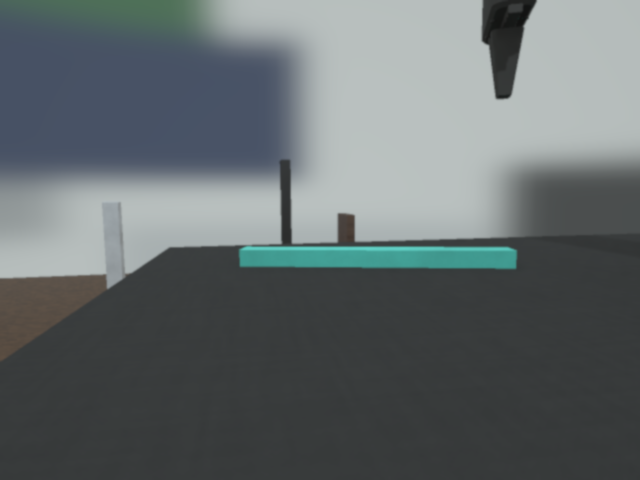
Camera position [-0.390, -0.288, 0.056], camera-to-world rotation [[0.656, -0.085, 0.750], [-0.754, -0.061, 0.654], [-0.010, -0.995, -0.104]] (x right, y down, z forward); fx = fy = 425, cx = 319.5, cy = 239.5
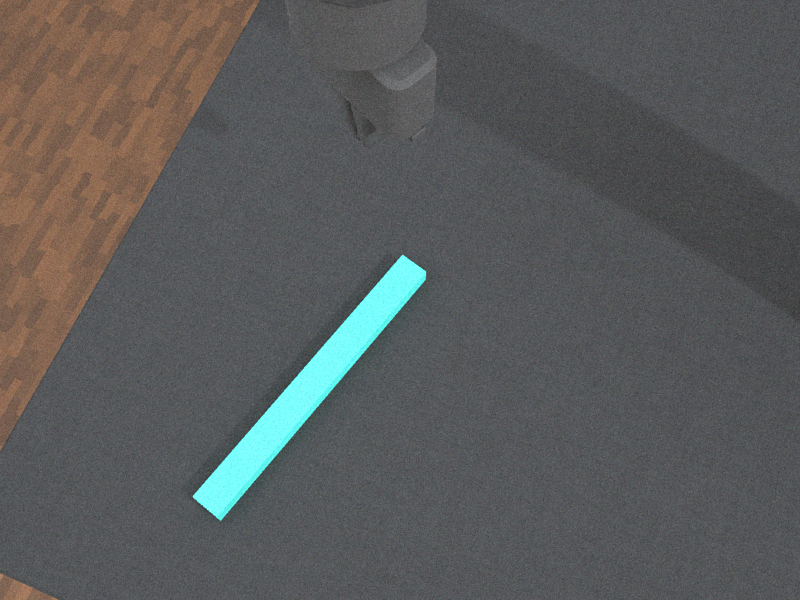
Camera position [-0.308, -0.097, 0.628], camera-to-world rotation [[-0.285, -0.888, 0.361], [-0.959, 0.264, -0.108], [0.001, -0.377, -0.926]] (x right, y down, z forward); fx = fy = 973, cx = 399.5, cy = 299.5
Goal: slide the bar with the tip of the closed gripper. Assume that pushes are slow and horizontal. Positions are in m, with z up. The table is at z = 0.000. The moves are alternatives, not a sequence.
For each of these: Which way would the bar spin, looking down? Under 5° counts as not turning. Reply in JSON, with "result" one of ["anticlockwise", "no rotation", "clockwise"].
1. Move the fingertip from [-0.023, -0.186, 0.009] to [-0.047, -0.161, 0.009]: {"result": "no rotation"}
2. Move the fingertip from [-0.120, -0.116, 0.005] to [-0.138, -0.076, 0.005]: {"result": "no rotation"}
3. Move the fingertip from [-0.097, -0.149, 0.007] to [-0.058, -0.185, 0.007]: {"result": "no rotation"}
